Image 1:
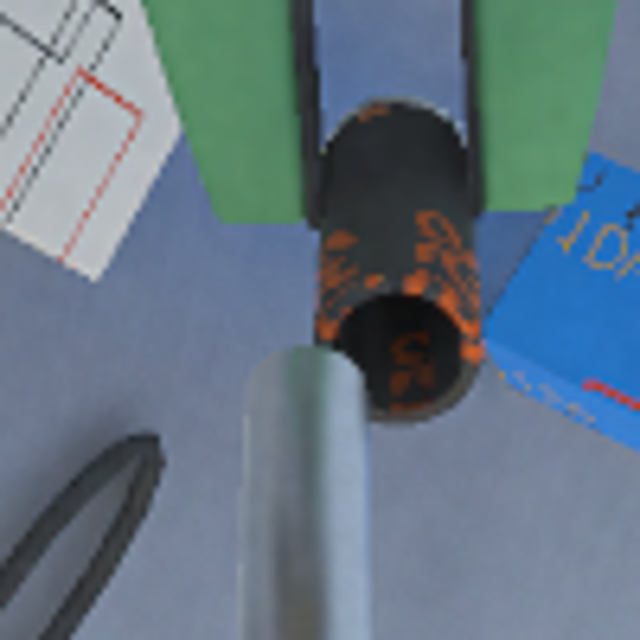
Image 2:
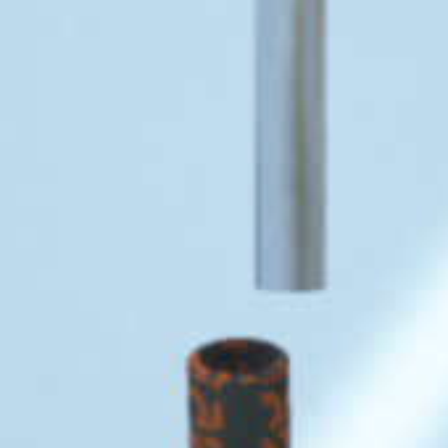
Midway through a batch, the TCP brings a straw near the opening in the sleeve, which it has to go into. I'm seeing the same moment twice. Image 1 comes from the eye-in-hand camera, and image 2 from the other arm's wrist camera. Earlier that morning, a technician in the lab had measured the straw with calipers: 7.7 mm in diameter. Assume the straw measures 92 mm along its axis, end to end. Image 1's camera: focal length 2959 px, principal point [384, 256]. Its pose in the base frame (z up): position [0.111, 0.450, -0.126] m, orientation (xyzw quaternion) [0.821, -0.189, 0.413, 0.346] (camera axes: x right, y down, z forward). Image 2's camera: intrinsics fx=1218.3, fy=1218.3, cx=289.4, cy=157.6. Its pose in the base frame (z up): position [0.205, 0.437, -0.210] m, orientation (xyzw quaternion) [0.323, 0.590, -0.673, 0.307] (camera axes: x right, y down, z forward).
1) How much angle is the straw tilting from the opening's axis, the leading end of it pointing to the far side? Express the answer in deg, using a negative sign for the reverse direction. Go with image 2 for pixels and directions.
-13

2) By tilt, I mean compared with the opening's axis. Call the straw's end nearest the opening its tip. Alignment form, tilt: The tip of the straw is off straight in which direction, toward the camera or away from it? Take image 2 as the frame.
The tip is off straight by 13° toward the camera.

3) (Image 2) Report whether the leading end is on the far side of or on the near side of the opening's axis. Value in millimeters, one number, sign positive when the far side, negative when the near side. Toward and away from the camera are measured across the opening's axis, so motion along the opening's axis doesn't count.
-2.0

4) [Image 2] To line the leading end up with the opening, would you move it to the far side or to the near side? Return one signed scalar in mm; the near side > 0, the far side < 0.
-2.0

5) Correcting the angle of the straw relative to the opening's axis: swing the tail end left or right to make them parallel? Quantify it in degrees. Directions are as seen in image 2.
1 deg left
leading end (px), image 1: [306, 392]
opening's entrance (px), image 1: [398, 352]
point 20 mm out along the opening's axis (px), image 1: [399, 498]
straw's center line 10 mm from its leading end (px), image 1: [304, 498]
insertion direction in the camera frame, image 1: [0.00, -0.41, 0.91]
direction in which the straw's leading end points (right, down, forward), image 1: [-0.01, -0.61, 0.79]
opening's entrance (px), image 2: [238, 356]
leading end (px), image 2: [291, 287]
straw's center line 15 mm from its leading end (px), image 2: [291, 146]
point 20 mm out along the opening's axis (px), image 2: [235, 181]
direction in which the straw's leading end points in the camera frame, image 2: [0.00, 1.00, 0.04]
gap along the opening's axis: 8.8 mm
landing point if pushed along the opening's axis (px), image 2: [291, 363]
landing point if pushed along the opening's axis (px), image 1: [309, 332]

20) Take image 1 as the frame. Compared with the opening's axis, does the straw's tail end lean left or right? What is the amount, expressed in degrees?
1 deg right
